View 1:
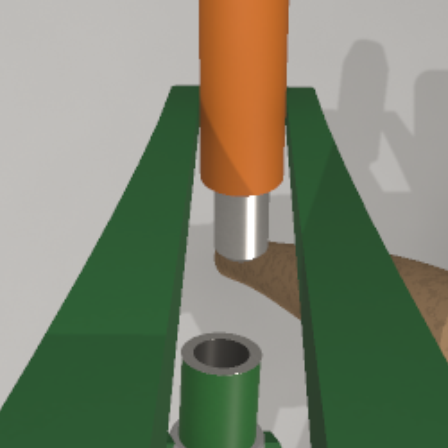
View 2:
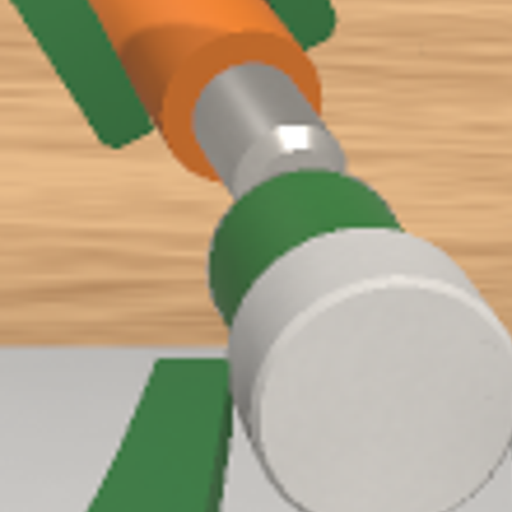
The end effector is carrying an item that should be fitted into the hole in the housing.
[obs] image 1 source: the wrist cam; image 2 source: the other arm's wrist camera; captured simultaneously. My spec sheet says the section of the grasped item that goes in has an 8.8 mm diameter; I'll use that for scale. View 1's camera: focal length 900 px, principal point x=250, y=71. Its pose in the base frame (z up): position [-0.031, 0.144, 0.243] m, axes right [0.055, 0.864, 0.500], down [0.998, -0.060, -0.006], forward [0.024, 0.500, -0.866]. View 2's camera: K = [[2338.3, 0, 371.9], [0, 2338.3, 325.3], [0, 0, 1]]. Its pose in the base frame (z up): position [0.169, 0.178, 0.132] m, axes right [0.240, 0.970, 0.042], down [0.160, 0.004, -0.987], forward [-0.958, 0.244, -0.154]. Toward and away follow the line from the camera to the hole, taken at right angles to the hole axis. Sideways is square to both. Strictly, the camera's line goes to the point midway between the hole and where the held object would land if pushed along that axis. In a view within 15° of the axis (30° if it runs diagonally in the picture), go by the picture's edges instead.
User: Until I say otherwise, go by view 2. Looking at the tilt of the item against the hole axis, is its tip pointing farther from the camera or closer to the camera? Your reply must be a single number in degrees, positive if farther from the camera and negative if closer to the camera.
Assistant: 10

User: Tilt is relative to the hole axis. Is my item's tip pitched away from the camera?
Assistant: Yes.

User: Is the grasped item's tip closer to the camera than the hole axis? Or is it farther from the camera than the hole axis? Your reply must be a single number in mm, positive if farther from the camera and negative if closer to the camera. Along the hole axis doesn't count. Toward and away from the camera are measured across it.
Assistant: 1.9
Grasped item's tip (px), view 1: x=241, y=251
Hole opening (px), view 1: x=221, y=353
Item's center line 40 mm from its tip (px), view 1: x=243, y=18
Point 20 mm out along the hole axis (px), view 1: x=227, y=239
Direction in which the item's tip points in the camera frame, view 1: [-0.01, 0.93, 0.38]
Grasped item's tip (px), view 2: x=296, y=186
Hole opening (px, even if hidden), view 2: x=306, y=263
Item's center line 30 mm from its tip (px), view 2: x=188, y=30
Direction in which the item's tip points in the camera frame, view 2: [0.33, 0.48, -0.81]
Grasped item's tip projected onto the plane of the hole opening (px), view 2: x=347, y=269
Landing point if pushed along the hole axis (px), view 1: x=235, y=348
